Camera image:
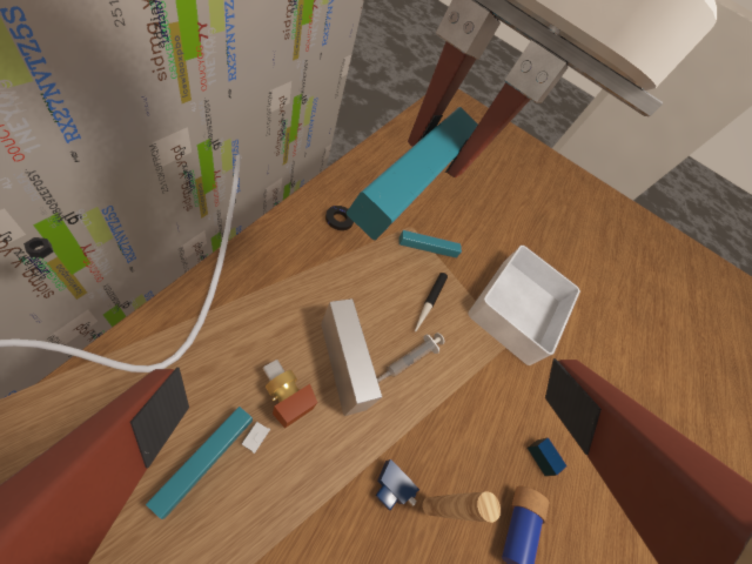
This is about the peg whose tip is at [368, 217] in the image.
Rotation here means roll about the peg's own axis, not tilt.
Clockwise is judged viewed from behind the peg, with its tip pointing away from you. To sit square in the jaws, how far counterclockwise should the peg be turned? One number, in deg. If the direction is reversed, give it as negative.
-12

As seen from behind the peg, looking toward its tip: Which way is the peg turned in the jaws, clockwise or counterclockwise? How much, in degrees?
Counterclockwise, 12°

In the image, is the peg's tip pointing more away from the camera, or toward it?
Toward

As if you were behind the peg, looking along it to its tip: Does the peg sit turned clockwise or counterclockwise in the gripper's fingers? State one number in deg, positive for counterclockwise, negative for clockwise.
12

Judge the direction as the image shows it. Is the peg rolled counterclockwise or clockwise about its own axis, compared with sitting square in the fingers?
Clockwise
